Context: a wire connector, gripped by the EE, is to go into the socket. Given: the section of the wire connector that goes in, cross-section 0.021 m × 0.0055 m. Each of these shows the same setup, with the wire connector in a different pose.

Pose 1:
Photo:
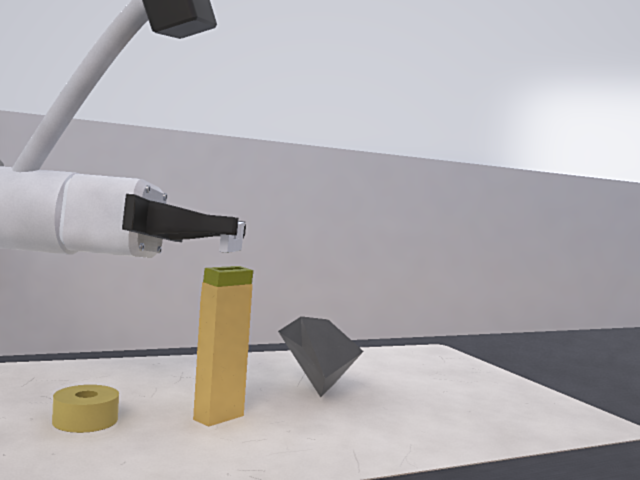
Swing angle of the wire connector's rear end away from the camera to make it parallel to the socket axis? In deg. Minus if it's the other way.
-2
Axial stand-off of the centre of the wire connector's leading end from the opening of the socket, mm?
12.0 mm

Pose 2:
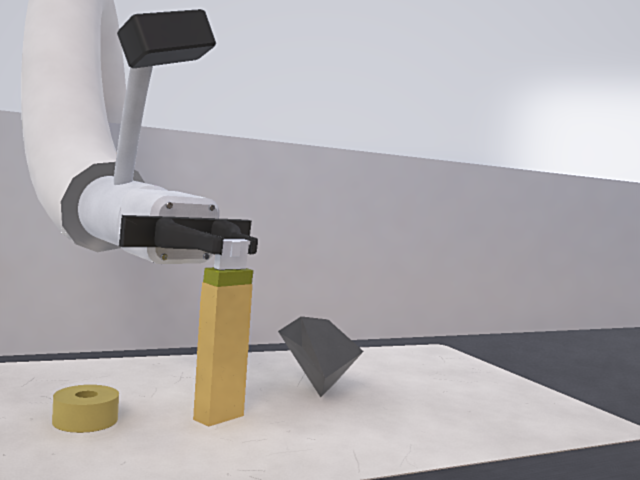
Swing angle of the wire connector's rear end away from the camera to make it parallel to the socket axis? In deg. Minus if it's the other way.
0
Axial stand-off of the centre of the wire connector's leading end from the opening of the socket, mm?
0.5 mm

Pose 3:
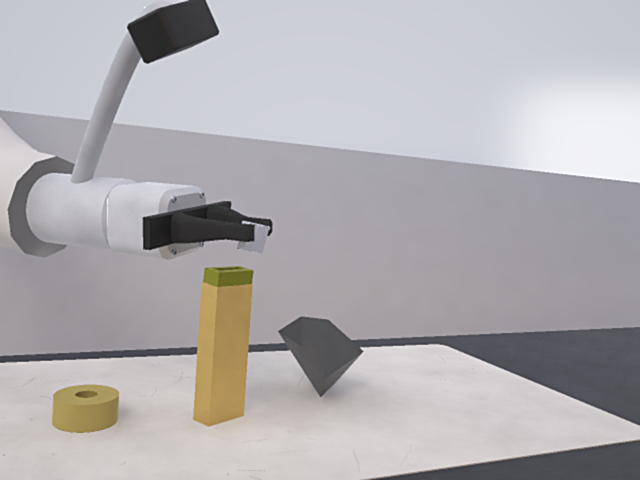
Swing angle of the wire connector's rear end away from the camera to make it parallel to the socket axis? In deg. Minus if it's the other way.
-4
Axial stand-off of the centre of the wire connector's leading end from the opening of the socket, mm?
11.1 mm

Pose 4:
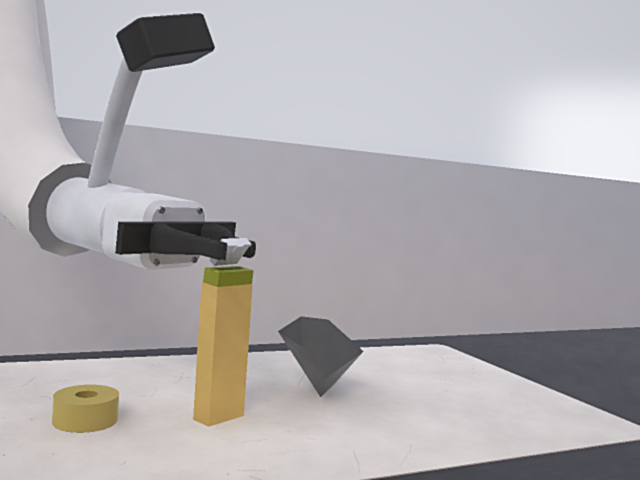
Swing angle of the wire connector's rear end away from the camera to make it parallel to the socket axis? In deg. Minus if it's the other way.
24
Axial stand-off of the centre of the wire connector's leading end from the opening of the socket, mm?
2.8 mm

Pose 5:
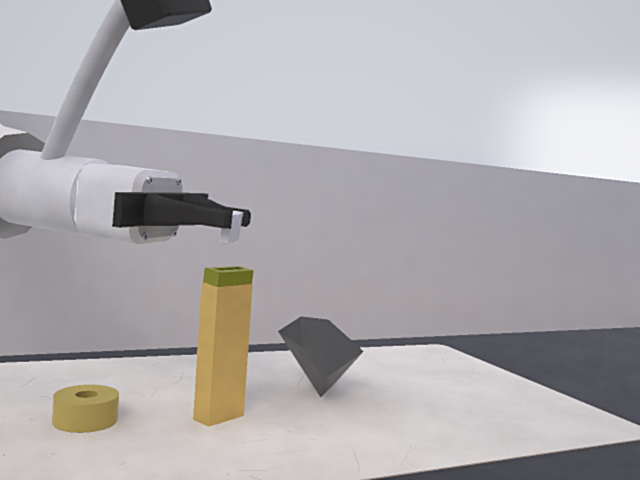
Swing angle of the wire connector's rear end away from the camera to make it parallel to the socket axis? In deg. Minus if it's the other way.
2
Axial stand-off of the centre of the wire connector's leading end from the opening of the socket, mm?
17.9 mm

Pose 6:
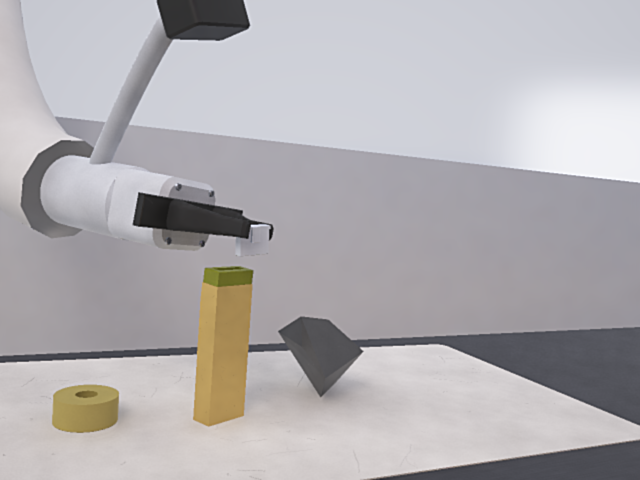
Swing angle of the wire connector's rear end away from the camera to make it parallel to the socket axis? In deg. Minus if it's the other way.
1
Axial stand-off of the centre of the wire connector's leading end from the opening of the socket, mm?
11.7 mm

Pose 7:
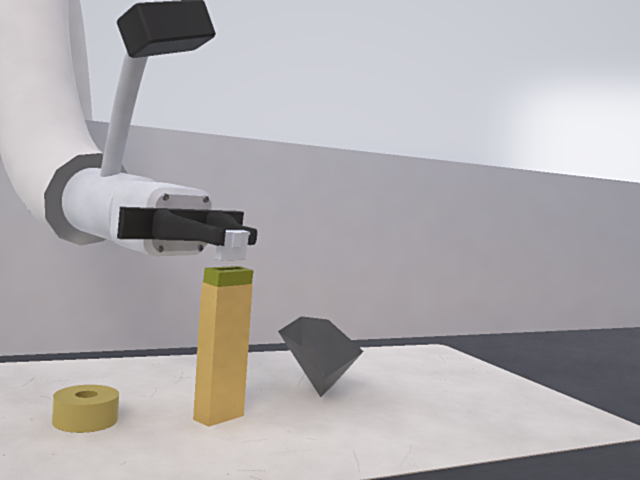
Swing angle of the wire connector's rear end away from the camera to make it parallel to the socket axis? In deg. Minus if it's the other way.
0
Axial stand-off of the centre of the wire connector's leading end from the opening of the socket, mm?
5.9 mm

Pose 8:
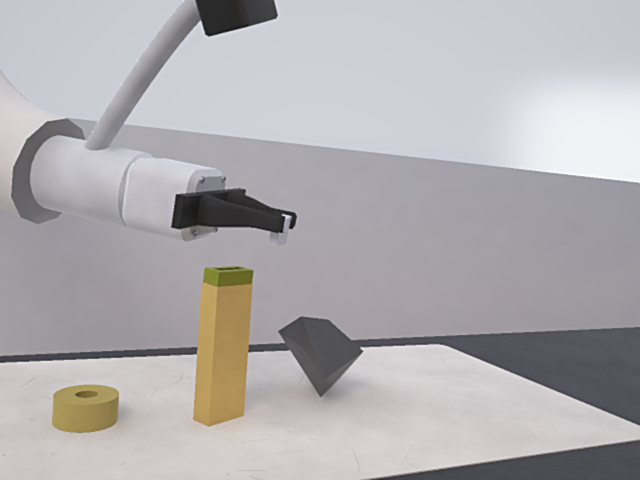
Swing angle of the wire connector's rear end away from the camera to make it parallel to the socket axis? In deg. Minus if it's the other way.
2
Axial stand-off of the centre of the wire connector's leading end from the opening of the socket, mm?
18.7 mm
